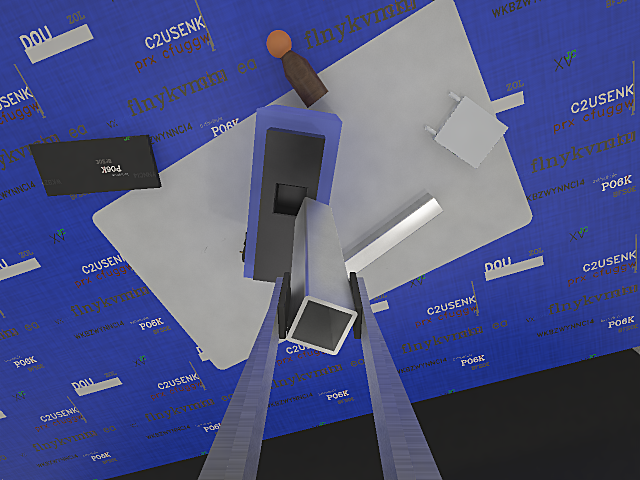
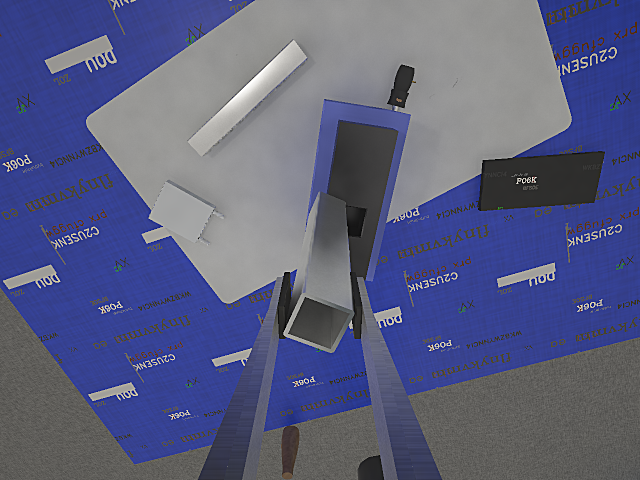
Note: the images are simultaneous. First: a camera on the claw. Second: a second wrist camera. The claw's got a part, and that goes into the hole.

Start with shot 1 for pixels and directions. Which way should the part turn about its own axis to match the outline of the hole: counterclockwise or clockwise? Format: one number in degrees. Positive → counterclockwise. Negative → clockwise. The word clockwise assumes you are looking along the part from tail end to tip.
14
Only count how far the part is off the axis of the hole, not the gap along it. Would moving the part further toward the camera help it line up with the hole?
Yes
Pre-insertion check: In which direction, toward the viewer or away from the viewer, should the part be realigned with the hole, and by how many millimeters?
Toward the viewer, 7 mm
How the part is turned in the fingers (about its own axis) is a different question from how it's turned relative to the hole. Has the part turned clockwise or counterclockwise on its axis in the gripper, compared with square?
Clockwise
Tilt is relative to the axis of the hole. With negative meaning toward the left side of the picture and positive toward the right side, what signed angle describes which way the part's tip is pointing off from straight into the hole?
-2°
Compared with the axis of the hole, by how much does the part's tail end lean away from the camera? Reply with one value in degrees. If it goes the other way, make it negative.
-1
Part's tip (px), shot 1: (313, 214)
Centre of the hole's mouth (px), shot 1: (290, 201)
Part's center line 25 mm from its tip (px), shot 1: (313, 226)
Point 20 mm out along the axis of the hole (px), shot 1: (287, 209)
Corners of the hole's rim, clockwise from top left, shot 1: (276, 184), (307, 188), (303, 217), (273, 213)
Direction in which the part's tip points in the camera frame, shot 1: [-0.04, -0.36, 0.93]
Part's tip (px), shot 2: (326, 209)
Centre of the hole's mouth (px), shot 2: (349, 221)
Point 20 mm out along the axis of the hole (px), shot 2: (351, 231)
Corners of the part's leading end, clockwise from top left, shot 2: (319, 190), (346, 201), (334, 226), (308, 216)
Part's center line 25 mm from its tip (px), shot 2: (326, 221)
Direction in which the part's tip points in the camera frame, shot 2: [0.04, -0.38, 0.92]
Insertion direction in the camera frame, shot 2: [0.00, -0.37, 0.93]
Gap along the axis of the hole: 1 mm
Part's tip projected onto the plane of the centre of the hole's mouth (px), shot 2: (326, 208)
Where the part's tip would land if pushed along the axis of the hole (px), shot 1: (313, 214)
